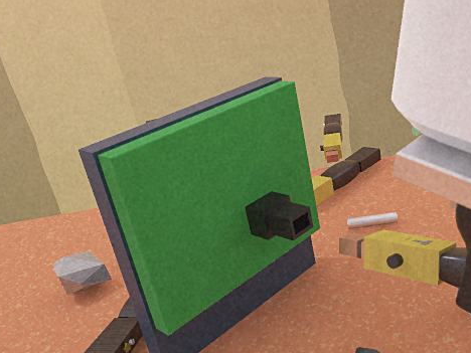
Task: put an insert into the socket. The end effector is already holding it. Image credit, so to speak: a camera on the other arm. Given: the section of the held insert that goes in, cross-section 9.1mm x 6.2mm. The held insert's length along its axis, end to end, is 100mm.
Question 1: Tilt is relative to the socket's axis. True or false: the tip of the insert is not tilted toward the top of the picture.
True
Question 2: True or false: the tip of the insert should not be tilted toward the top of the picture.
False
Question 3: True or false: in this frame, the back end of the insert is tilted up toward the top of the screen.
True
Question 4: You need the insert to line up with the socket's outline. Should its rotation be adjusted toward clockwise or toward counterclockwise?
It should be adjusted toward counterclockwise.
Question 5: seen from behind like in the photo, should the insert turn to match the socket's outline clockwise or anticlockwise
anticlockwise
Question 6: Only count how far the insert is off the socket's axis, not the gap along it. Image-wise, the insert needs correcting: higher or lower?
Higher
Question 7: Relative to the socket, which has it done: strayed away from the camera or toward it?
toward
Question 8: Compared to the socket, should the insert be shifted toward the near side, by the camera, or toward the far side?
Toward the far side, 7 mm.
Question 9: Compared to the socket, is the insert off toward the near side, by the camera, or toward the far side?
Toward the near side, 7 mm.
